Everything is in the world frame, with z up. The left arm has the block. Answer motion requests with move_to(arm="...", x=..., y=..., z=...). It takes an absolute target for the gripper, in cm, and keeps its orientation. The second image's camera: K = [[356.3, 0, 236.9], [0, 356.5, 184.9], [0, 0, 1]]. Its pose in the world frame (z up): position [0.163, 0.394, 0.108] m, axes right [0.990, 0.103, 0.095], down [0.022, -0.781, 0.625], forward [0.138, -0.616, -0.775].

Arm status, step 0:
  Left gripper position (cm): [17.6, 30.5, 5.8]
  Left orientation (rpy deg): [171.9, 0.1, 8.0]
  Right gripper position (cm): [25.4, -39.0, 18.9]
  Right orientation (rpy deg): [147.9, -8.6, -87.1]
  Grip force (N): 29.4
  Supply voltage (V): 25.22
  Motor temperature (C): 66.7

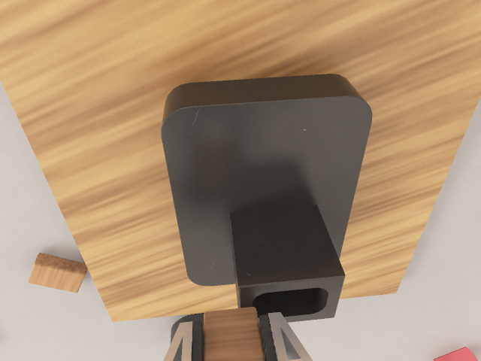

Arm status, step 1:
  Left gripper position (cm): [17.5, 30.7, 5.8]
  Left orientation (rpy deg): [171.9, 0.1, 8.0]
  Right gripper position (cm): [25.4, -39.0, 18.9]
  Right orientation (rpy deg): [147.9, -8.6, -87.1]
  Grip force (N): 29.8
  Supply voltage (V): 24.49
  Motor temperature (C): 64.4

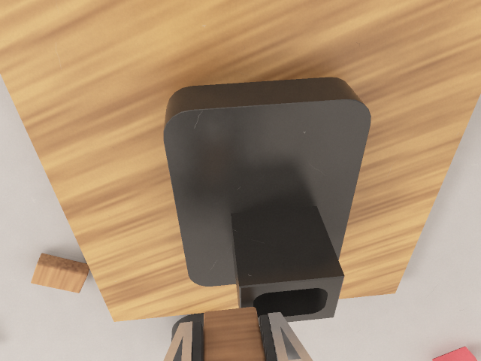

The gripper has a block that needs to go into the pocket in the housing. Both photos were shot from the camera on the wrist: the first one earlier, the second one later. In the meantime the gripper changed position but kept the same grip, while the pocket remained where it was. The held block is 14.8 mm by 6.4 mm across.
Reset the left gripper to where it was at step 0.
move_to(arm="left", x=17.6, y=30.5, z=5.8)

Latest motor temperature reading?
64.4 C

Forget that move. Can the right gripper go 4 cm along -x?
move_to(arm="right", x=21.4, y=-39.0, z=18.9)
